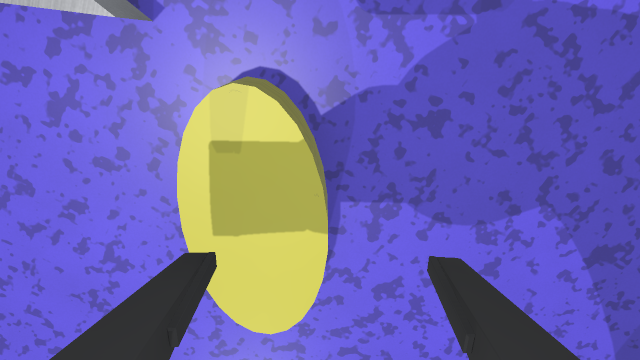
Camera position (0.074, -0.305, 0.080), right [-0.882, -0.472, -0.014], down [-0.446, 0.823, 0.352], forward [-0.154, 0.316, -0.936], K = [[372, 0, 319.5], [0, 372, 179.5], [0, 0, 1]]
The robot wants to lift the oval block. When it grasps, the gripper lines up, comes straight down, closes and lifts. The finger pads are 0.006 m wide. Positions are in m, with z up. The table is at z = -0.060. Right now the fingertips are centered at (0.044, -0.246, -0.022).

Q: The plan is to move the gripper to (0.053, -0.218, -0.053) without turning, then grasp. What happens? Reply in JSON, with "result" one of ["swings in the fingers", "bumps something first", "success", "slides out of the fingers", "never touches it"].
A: {"result": "success"}

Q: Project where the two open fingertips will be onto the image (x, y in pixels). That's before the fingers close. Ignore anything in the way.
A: (191, 259) and (351, 262)

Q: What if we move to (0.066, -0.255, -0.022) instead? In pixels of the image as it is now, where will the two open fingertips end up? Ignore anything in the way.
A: (159, 206) and (381, 210)
